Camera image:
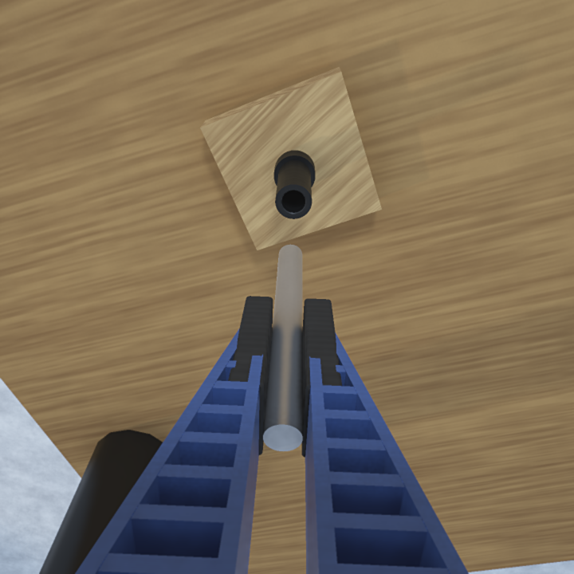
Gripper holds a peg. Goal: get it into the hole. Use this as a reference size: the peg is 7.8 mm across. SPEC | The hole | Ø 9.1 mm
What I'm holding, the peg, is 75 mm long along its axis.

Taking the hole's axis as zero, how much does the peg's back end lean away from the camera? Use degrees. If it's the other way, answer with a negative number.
0
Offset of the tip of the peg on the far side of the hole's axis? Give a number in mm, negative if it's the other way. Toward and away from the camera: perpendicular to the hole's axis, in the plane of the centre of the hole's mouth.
4.2
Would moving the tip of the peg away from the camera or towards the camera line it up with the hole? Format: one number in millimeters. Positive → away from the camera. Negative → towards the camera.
-4.2
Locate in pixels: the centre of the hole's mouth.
[293, 202]
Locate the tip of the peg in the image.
[290, 255]
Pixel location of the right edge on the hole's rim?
[305, 202]
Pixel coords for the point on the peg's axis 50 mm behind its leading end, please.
[286, 355]
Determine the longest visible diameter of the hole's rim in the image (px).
24 px
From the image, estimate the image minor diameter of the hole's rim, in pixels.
22 px
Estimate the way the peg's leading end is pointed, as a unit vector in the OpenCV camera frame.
[0.03, -0.53, 0.84]
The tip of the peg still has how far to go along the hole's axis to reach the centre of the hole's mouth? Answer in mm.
34.9 mm
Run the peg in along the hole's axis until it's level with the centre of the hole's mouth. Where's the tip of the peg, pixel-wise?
[292, 212]
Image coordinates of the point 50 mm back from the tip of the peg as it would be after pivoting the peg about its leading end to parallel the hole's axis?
[286, 355]
